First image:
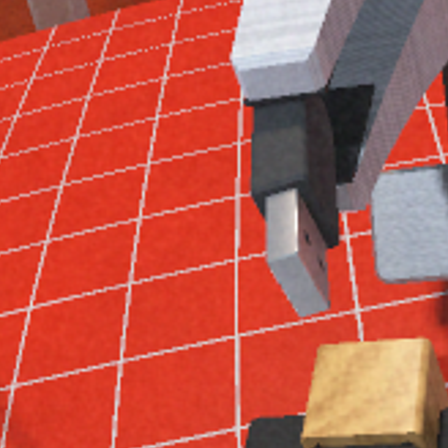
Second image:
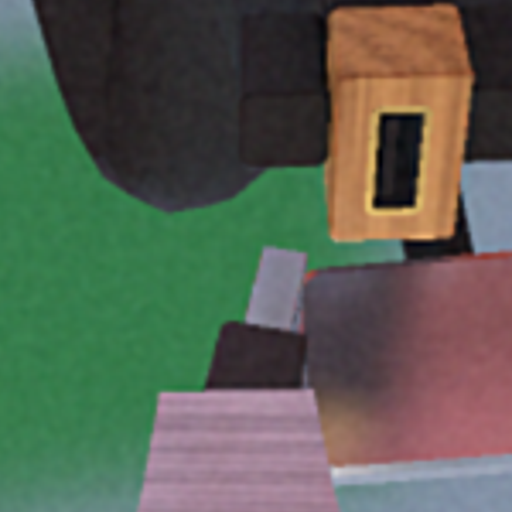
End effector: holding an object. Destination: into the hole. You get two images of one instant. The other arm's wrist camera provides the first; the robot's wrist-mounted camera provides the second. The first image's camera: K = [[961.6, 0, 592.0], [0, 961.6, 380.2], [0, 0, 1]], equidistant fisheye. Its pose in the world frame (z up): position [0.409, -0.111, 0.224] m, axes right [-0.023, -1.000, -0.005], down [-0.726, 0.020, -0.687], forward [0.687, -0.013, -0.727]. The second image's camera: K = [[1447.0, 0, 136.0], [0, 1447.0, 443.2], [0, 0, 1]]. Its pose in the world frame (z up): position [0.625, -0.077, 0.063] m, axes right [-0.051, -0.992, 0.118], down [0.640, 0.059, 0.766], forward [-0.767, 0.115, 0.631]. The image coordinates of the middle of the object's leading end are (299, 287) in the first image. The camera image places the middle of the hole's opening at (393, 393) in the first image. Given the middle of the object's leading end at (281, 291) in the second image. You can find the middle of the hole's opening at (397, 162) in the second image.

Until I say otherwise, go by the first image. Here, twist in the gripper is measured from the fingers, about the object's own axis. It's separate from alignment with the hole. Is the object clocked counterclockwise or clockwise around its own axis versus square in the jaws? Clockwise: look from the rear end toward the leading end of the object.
clockwise

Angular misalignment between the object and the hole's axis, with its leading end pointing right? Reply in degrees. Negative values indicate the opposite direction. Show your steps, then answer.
Leading end at (299, 287)
30 mm back along its center line: (294, 136)
If it were straight, that would be at (336, 138)
The difference has a component of 40.8 px left
At about 6.62 px/mm, that's 40.8 / 6.62 = 6.2 mm
Its rear end leans asin(6.2 / 30) = 12° that way, so its leading end points right
So: 12

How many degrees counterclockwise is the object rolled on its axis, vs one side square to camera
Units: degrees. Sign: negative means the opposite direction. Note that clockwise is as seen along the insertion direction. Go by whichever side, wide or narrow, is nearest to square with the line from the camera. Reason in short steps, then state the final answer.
Across its leading end, its midline runs from (283, 291) to (315, 282)
Square to the camera, that would run from (281, 288) to (316, 286)
So it's rolled about 19° clockwise
So: -19

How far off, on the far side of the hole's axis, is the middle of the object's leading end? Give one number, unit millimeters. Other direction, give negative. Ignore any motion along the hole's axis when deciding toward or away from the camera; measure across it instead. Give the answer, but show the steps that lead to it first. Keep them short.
The first image: leading end at (299, 287), hole at (393, 393)
The second image: leading end at (281, 291), hole at (397, 162)
Let g be the gap along the axis, d the offset away from the first image's camera, and s the offset to the right in the first image
s ≈ -14.0 mm
In the first image it looks 11.9 mm out along the axis: 0.81 g - 0.58 d - 0.04 s = 11.9
In the second image it looks 10.8 mm out along the axis: 0.59 g - 0.8 d - 0.15 s = 10.8
Solving: g = 13.2 mm, d = -1.2 mm
So: -1.2

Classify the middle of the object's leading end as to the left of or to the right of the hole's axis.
left

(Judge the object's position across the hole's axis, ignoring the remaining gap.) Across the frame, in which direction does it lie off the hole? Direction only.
left
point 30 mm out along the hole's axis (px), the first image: (416, 221)
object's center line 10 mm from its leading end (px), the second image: (264, 361)
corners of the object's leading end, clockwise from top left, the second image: (264, 244), (308, 251), (298, 335), (256, 328)
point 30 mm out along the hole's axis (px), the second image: (426, 356)
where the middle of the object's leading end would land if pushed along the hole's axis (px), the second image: (277, 213)
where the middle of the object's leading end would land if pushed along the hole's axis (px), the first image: (281, 368)
